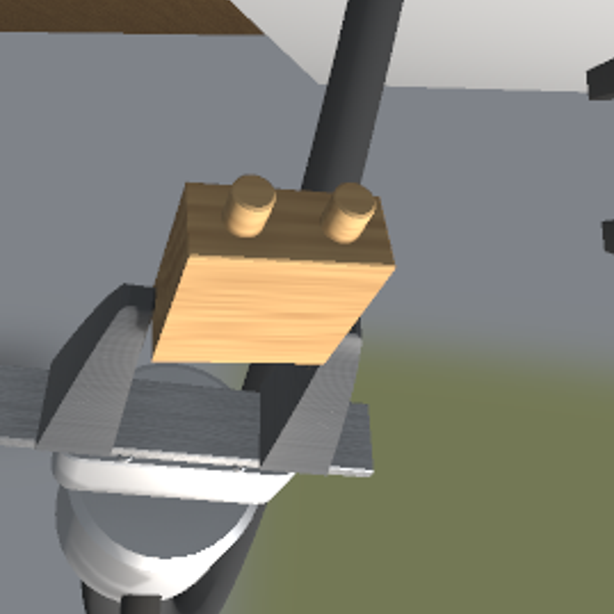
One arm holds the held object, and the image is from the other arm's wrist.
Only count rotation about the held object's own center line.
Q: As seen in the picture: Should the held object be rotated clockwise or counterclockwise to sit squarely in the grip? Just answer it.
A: Clockwise
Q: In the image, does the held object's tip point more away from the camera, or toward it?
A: Toward
